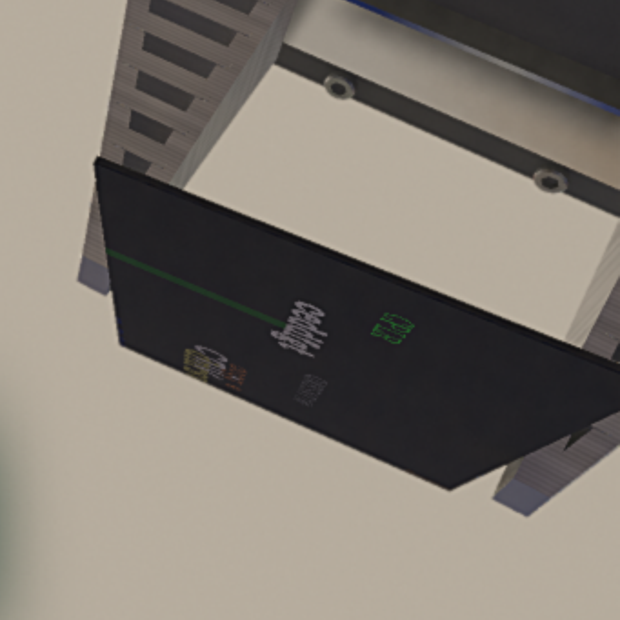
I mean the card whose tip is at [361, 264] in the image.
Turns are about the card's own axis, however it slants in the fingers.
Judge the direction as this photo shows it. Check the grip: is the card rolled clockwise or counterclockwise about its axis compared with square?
counterclockwise
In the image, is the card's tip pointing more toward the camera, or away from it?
toward
